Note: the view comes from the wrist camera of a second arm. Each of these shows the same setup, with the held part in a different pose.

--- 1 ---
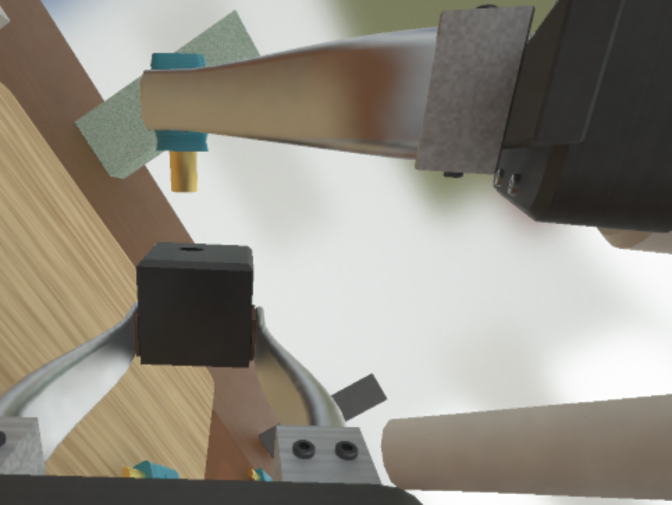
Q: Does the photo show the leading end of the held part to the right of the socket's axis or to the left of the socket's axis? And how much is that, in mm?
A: Left, 2 mm
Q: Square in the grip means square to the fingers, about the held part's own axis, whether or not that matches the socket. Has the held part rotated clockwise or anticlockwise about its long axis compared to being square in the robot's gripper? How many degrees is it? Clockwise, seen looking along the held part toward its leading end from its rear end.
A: Anticlockwise, 27°
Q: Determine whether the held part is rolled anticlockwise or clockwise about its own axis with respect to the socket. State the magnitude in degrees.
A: Anticlockwise, 3°
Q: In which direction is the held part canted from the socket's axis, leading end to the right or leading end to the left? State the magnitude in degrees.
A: Right, 2°

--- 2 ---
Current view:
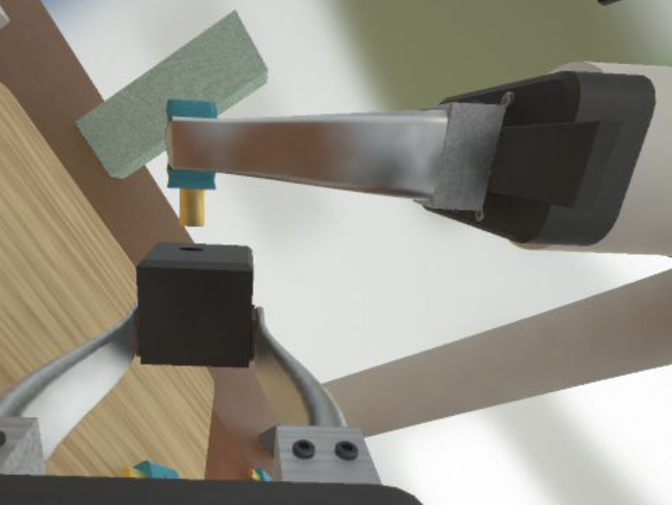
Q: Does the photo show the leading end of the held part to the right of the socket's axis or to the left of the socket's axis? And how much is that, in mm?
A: 0 mm
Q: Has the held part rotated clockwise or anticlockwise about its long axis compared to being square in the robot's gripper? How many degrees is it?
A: Anticlockwise, 3°
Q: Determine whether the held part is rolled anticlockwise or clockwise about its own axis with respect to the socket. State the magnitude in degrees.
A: Anticlockwise, 3°
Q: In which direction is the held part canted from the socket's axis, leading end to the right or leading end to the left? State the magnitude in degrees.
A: 0°

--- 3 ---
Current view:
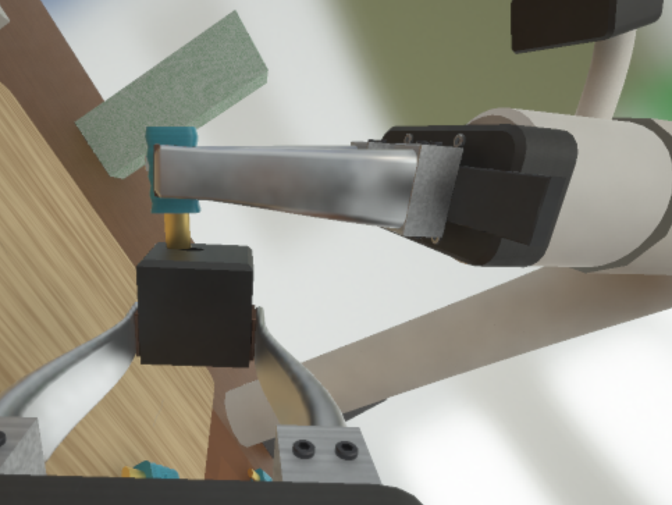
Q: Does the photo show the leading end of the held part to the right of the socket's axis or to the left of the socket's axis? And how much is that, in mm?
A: Left, 5 mm
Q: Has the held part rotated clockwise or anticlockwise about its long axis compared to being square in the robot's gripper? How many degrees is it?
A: Clockwise, 11°
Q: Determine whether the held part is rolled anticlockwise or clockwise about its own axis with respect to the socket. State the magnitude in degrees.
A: 0°
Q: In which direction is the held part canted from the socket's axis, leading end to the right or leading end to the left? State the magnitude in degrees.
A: Right, 3°

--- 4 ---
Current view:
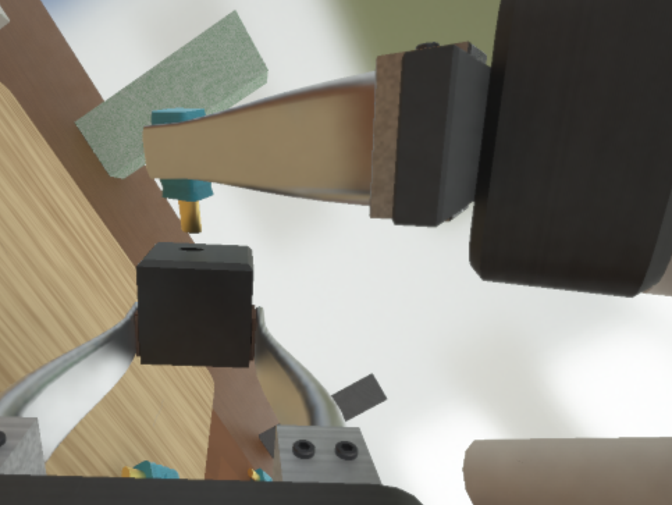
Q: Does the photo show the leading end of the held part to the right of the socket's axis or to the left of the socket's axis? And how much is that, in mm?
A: 0 mm
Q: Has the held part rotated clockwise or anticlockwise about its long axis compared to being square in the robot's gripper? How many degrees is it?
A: 0°
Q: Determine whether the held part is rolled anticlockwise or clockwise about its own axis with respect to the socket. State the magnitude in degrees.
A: Clockwise, 36°
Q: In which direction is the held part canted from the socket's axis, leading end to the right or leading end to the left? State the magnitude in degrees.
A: Right, 6°

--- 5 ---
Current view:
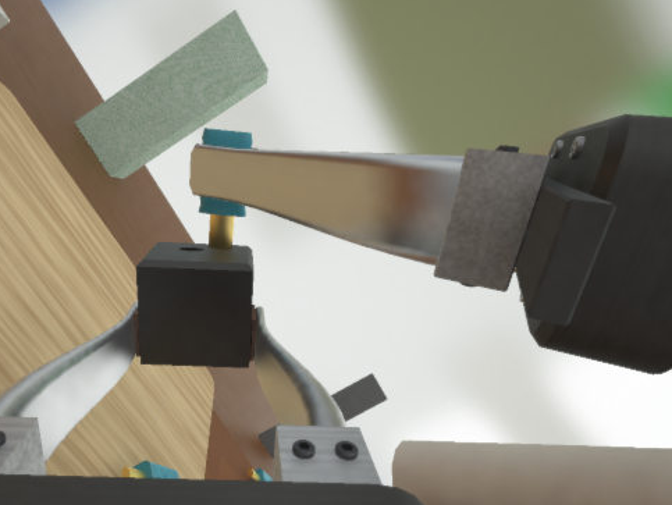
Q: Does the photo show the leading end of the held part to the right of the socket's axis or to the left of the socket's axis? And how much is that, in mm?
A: Right, 11 mm
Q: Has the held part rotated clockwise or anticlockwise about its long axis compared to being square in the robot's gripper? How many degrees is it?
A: Anticlockwise, 28°
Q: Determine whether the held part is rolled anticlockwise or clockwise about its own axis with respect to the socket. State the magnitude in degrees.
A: 0°
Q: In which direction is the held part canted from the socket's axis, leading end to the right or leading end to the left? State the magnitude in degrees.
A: Left, 3°

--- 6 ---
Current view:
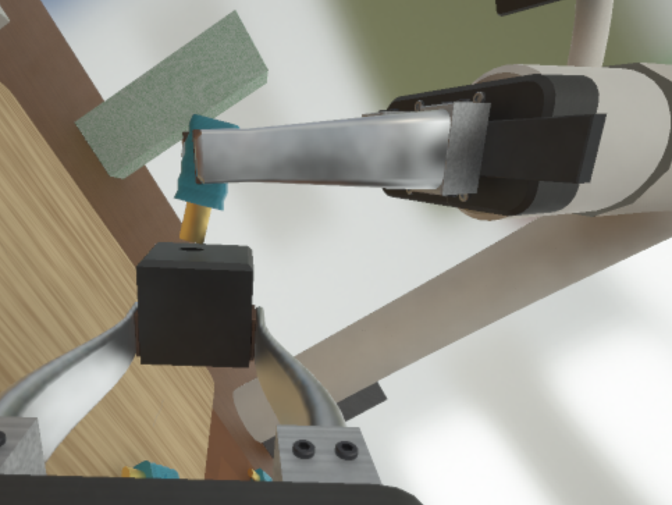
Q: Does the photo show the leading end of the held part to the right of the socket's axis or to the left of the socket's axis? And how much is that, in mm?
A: 0 mm
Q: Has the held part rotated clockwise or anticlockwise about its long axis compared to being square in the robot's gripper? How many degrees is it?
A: Clockwise, 23°
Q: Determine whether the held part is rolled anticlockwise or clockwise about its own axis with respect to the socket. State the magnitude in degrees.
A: Clockwise, 5°
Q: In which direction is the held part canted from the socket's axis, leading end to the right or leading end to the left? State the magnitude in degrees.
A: Left, 12°

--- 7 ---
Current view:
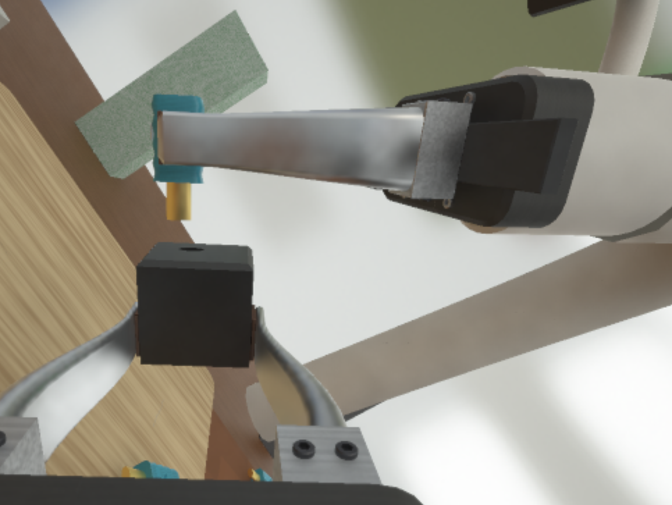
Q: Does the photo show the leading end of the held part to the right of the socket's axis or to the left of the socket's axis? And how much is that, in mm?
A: Left, 5 mm
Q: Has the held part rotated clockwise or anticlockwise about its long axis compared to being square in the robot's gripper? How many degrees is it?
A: Clockwise, 11°
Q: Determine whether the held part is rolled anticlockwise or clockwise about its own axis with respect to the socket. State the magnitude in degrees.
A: Clockwise, 3°
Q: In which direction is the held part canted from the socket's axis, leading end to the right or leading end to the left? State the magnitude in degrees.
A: 0°

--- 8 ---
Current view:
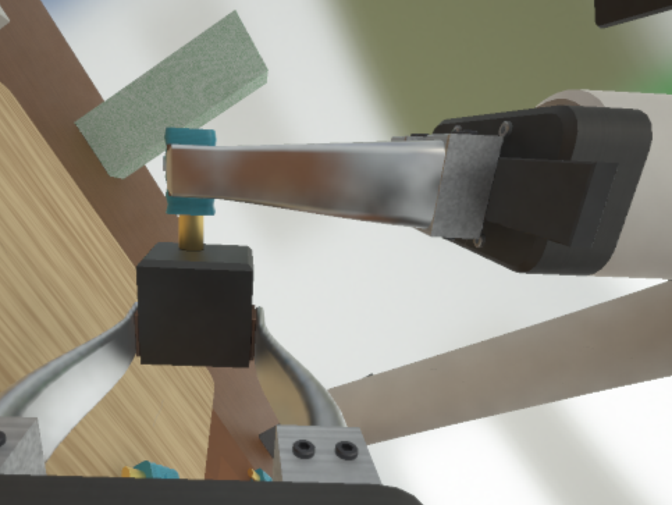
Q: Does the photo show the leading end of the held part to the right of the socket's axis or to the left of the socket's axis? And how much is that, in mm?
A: 0 mm
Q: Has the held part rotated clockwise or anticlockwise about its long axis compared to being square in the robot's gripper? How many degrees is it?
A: 0°
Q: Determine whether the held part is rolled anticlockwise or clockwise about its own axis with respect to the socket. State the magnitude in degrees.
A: 0°
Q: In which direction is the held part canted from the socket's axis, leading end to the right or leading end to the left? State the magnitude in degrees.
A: 0°
